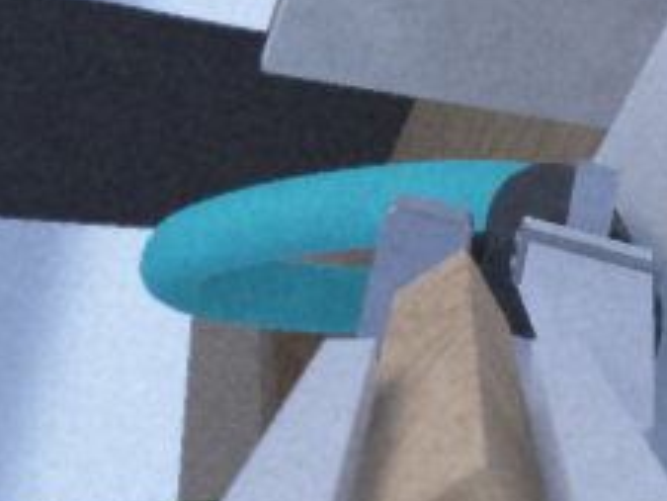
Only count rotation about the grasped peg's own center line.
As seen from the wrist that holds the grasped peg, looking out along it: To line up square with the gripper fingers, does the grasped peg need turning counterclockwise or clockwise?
clockwise
